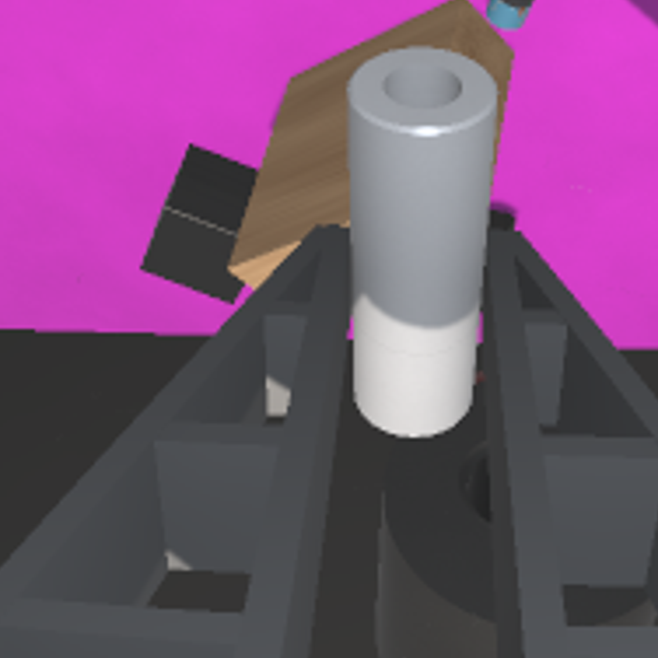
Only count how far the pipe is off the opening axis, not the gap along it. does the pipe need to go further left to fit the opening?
no
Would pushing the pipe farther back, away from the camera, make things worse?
No
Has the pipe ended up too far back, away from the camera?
No
